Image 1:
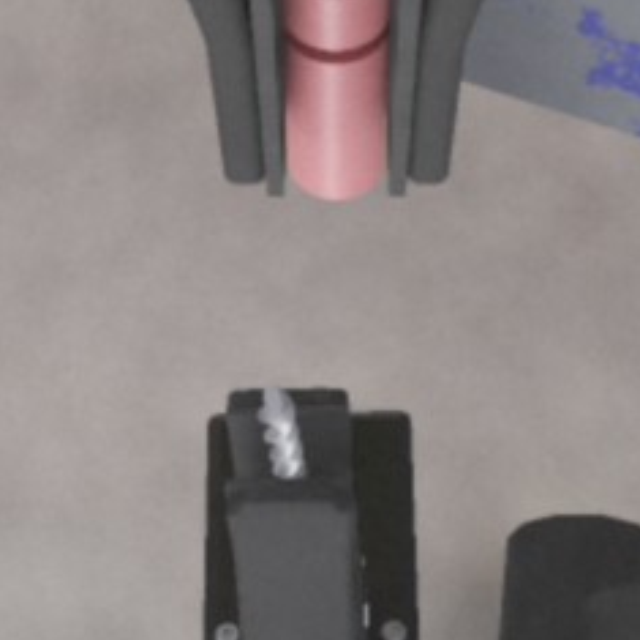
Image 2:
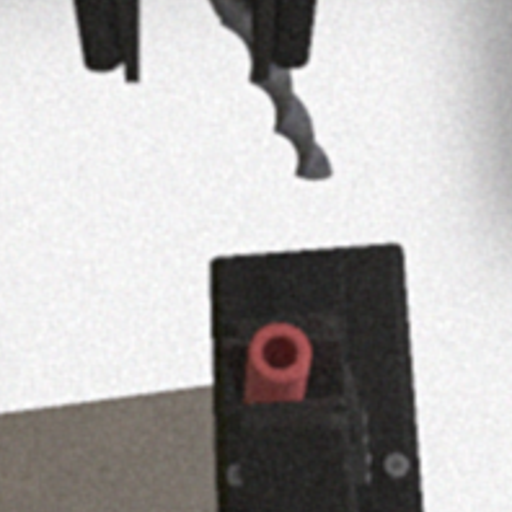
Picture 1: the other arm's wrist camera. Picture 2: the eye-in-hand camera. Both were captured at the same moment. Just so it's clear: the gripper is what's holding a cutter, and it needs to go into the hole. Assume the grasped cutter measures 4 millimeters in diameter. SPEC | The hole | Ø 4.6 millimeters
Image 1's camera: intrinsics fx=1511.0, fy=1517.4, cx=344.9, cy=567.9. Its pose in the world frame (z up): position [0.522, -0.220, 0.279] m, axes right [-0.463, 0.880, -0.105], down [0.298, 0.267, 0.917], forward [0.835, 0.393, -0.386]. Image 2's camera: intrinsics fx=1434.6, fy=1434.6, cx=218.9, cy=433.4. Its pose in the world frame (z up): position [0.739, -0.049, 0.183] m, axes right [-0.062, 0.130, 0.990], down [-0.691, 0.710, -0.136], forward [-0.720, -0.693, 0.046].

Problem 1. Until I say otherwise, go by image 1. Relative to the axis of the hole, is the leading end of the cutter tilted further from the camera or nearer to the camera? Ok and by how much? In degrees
Nearer, 15.0 degrees
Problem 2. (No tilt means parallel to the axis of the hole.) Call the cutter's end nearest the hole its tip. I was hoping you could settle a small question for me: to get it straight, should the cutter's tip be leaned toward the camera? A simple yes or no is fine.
No
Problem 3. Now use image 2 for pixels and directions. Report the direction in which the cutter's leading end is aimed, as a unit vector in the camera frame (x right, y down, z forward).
[0.26, 0.25, 0.93]
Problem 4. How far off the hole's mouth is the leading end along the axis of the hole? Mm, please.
35.7 mm
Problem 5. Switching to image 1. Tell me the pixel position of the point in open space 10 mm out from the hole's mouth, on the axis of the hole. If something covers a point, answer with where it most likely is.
[336, 234]
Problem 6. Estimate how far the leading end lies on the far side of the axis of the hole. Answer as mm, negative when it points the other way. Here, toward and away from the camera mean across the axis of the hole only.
-2.1
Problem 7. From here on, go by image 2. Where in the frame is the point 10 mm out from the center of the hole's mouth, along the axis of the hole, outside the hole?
[283, 323]
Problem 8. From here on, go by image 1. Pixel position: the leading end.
[273, 401]
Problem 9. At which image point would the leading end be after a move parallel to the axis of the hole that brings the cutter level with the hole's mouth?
[255, 186]
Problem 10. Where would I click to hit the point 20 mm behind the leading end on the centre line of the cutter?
[283, 443]
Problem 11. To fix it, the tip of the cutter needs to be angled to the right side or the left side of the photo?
It needs to be angled to the right side.
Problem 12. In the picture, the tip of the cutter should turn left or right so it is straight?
right
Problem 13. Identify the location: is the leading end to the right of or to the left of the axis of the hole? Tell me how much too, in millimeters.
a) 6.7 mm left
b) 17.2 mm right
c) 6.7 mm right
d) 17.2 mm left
a
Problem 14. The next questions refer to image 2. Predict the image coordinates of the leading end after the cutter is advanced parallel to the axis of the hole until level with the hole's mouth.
[295, 302]
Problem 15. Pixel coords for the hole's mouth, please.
[279, 352]
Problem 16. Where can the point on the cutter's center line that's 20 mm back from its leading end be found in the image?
[271, 80]
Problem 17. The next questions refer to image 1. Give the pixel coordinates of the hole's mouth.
[336, 162]
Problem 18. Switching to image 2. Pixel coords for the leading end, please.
[314, 173]
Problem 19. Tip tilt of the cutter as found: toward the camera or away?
As found, the tip is tilted 3.7° away from the camera.
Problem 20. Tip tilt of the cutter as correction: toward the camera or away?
As correction, the tip should be tilted 3.7° toward the camera.
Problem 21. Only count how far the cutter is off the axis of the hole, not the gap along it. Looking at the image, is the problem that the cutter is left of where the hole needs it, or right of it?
It's right of it.
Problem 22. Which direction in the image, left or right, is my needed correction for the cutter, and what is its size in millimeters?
Left, 1.2 mm
